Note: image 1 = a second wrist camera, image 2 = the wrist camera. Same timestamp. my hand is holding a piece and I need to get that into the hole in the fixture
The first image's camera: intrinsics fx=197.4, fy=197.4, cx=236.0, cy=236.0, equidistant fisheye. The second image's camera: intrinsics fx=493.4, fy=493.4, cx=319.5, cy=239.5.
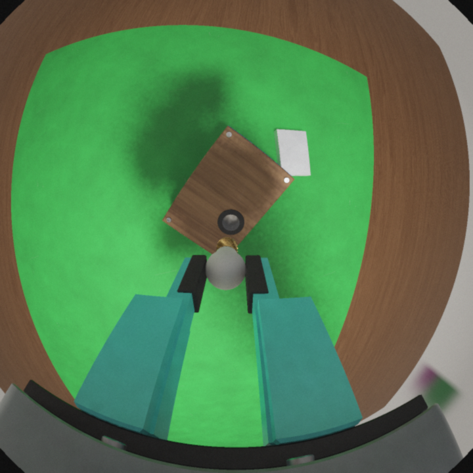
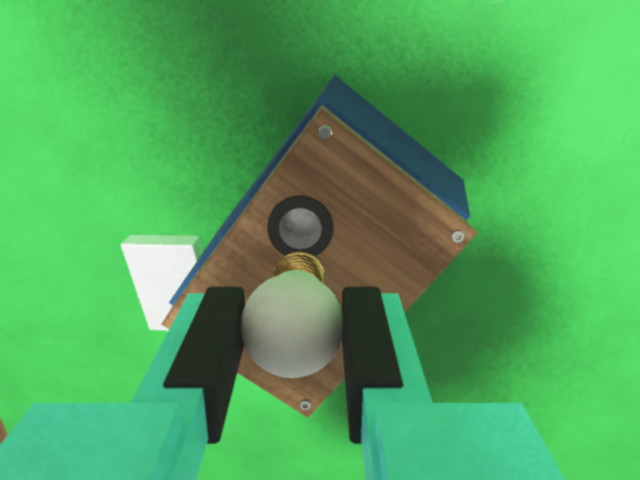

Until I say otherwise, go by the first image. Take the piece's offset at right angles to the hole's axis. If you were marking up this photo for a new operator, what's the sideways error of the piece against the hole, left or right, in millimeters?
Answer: Left, 1 mm

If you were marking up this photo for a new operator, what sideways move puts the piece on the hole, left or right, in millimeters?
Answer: Right, 1 mm

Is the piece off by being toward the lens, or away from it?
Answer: Away from the lens, 1 mm.

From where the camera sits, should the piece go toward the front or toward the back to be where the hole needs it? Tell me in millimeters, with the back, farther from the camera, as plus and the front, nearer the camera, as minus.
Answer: -1 mm
